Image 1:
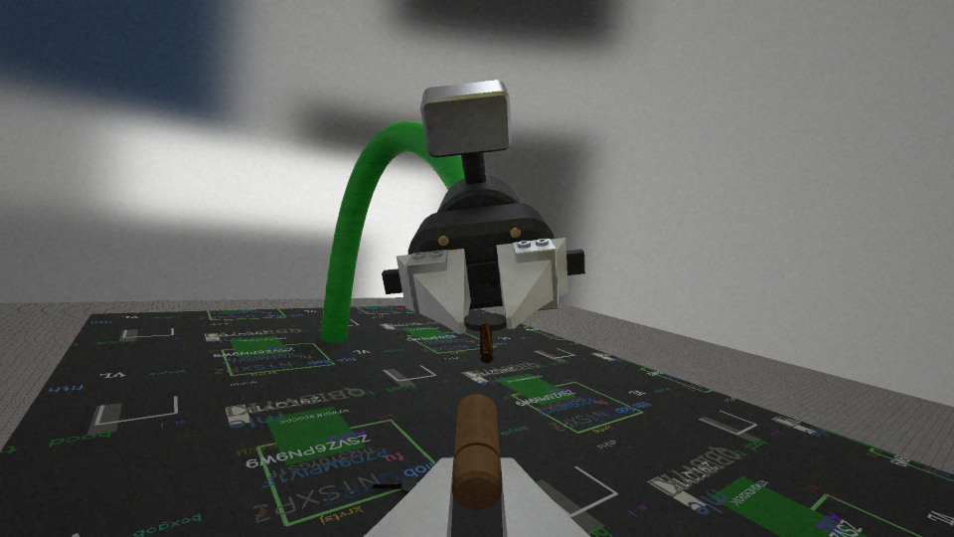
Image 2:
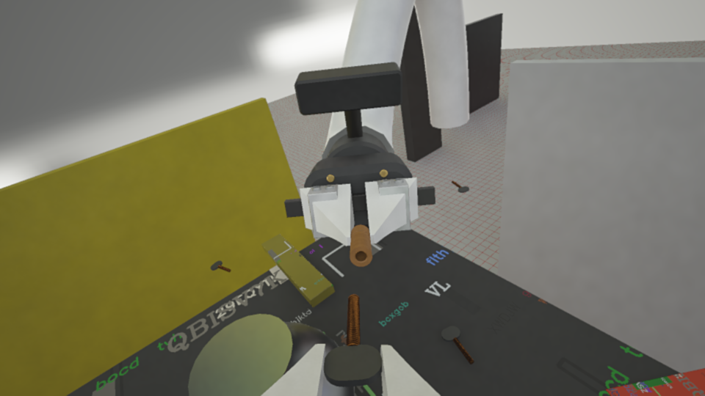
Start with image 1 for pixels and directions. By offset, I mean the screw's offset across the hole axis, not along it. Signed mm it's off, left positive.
-3 mm

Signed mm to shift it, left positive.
3 mm

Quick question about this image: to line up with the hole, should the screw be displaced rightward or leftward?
It should be displaced leftward.

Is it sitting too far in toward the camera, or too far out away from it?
Too far out away from it

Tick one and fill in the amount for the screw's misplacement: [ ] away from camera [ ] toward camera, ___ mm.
Away from camera, 1 mm

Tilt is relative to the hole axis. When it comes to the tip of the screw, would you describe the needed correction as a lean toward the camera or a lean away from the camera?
Away

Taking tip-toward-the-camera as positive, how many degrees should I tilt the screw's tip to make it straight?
-2 degrees
